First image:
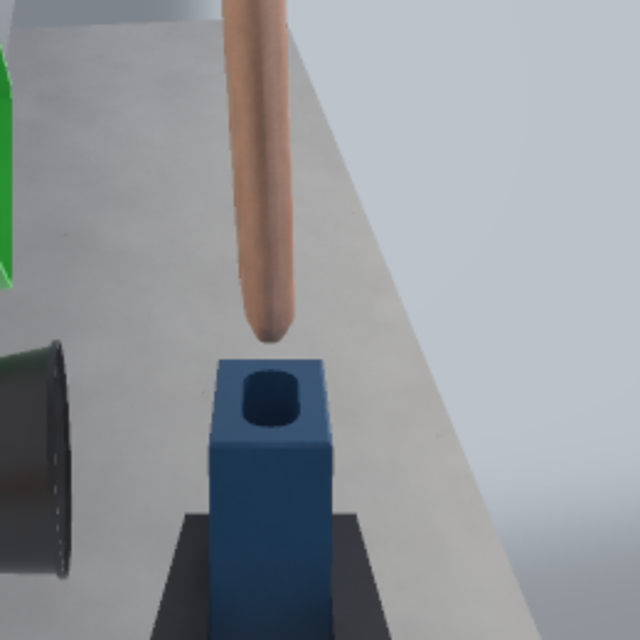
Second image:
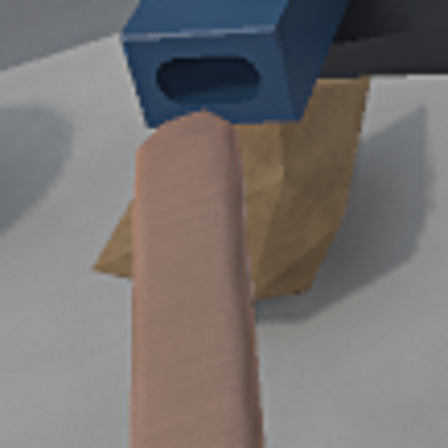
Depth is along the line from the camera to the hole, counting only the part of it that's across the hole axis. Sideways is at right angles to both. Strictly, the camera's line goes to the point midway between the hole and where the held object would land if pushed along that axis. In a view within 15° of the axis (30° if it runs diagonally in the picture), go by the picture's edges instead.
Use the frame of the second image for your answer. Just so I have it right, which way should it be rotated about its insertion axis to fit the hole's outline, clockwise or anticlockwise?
Clockwise
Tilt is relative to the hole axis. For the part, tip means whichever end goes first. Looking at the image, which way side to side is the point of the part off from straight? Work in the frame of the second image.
Left
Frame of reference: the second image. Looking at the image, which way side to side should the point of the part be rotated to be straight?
Right
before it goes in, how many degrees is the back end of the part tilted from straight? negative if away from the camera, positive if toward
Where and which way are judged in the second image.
+9.0°
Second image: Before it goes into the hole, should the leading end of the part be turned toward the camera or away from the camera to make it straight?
toward
